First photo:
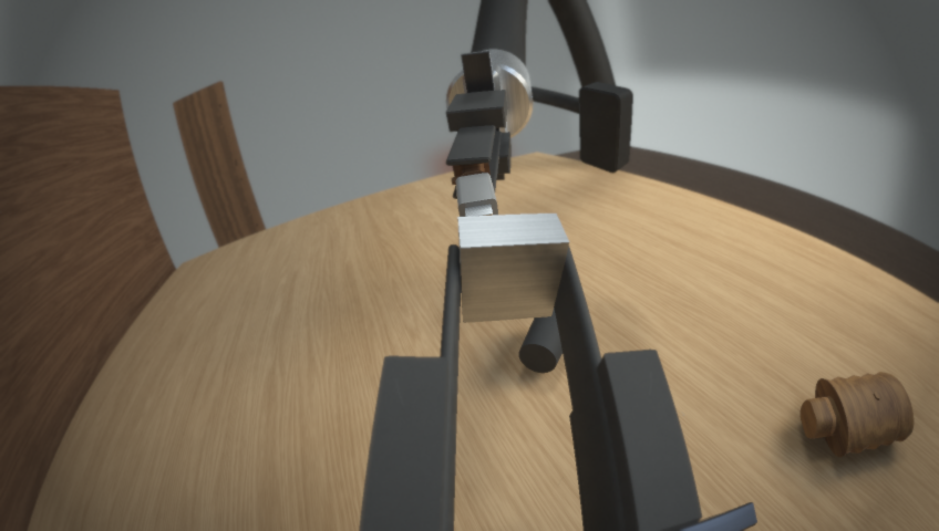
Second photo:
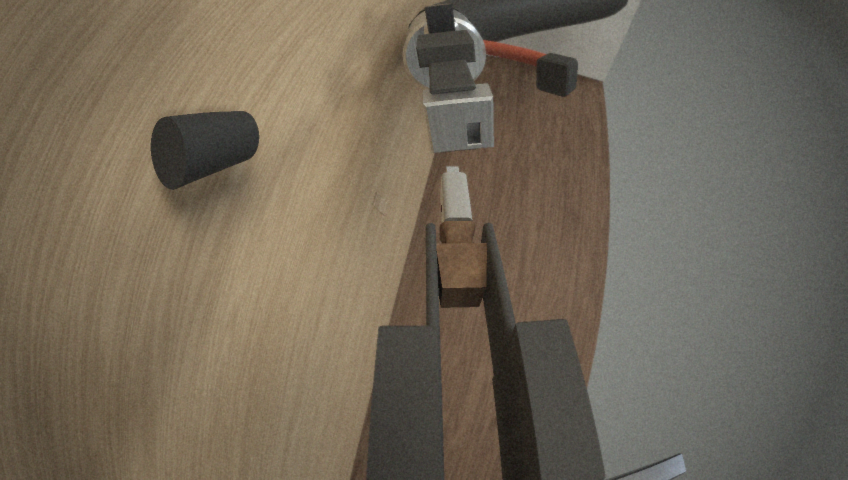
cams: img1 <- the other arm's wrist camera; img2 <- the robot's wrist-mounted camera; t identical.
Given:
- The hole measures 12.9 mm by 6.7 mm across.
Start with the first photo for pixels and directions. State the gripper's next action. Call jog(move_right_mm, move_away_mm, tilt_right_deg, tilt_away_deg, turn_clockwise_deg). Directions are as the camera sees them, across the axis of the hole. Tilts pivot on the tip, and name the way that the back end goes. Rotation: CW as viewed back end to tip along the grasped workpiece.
jog(2.7, -13.0, 0, 0, -8)
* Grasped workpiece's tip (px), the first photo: (480, 220)
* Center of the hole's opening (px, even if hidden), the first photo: (490, 239)
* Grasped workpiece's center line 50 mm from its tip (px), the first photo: (471, 167)
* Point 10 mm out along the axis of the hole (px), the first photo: (487, 221)
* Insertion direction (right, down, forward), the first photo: [0.07, 0.68, -0.73]
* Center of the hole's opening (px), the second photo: (473, 134)
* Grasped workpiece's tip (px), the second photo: (451, 175)
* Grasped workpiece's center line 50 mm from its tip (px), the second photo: (460, 275)
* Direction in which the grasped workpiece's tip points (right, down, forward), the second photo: [0.00, -0.81, 0.59]
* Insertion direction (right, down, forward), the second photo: [0.00, -0.81, 0.59]
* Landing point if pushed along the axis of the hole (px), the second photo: (447, 137)
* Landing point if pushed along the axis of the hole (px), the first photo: (488, 268)

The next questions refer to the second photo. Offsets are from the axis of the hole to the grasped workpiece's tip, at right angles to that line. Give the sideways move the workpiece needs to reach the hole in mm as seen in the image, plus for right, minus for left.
+13.3 mm

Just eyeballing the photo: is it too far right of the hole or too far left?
It's too far left.
